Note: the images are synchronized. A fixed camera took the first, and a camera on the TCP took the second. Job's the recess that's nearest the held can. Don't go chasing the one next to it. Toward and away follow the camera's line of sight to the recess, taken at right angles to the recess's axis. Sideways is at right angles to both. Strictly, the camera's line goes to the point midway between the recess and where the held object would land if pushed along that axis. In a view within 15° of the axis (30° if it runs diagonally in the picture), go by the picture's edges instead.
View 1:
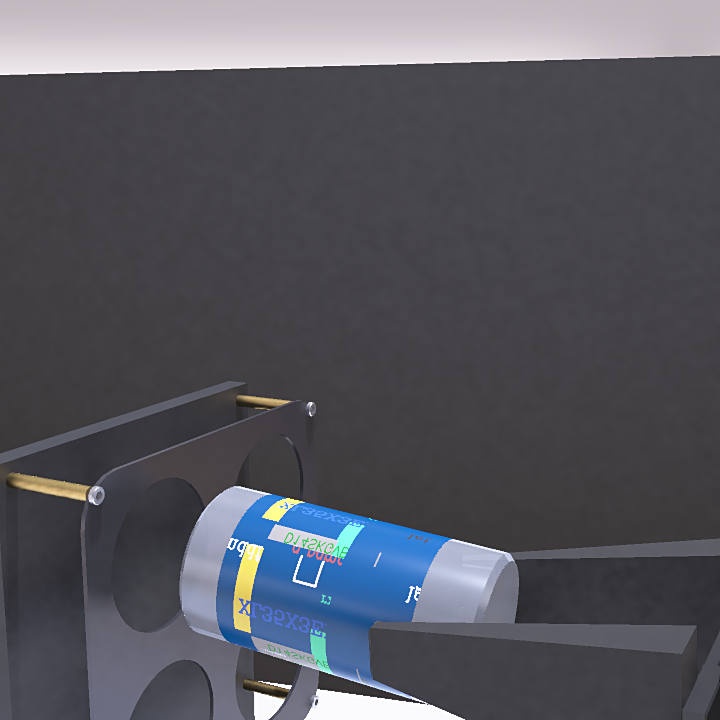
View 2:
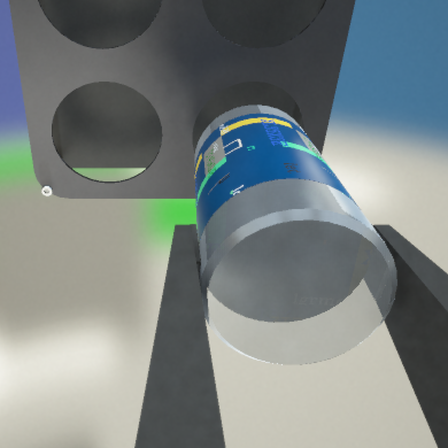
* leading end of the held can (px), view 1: [217, 557]
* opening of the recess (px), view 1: [162, 554]
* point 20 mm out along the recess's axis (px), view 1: [210, 564]
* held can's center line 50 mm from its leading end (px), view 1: [351, 595]
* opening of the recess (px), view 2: [247, 135]
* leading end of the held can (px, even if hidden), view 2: [250, 158]
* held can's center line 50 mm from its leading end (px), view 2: [267, 210]
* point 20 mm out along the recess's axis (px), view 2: [255, 154]
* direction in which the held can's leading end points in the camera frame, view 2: [0.07, -0.43, 0.90]
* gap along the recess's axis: 2.1 cm
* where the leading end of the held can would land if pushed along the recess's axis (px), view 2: [242, 138]
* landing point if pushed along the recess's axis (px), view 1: [166, 547]
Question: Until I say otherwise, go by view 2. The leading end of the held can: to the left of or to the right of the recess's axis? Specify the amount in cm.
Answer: left, 0.3 cm
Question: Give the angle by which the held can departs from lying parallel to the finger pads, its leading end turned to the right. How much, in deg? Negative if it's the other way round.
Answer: 4
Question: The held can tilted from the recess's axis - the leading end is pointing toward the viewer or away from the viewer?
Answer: away
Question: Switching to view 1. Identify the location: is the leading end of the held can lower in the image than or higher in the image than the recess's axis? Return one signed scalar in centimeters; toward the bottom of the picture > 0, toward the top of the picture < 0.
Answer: -0.3
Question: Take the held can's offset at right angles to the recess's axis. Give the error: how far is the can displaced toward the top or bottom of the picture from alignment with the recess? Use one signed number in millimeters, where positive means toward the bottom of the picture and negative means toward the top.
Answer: -3 mm
